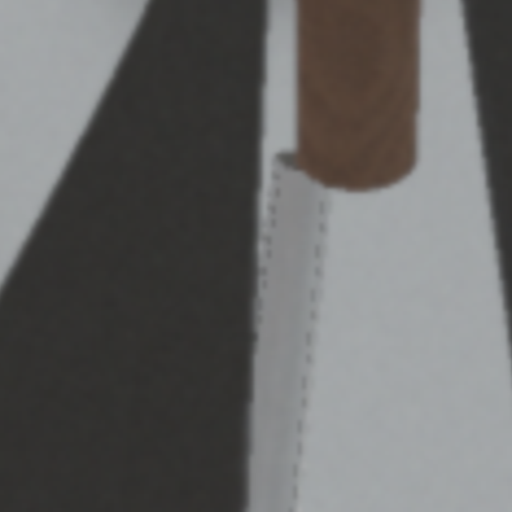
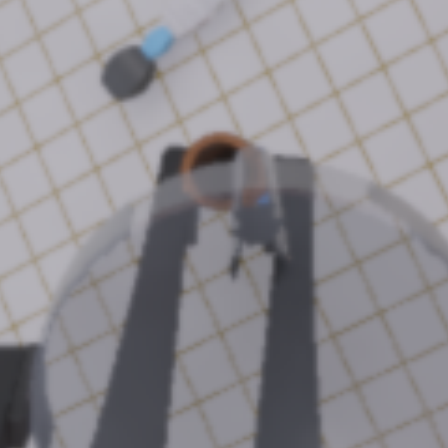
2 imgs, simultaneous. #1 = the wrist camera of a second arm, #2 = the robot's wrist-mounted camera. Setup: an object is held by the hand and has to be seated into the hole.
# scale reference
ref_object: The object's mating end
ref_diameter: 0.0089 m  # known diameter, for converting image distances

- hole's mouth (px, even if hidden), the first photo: (356, 158)
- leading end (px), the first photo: (304, 159)
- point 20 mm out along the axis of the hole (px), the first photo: (354, 302)
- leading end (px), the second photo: (254, 163)
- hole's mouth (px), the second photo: (220, 171)
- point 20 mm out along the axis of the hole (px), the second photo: (208, 169)
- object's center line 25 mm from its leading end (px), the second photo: (256, 213)
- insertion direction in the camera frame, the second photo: [0.09, -0.02, 1.00]
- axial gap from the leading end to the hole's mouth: 1.4 mm
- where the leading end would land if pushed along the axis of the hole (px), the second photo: (254, 163)
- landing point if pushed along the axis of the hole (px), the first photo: (304, 149)
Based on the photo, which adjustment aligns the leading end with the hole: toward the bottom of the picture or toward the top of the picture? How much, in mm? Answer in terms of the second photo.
1.3 mm down
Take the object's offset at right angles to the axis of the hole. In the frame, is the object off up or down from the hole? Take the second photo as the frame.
up
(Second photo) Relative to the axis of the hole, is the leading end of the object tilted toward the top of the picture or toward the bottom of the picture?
up
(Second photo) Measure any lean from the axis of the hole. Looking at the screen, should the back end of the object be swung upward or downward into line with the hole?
upward
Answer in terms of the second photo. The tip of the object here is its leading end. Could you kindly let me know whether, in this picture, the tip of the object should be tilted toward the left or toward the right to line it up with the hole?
The tip should be tilted toward the right.
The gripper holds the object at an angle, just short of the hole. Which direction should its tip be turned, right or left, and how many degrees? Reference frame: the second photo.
Right, 4.9 degrees
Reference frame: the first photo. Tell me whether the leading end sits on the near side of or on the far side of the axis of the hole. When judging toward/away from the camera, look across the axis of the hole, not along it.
far side
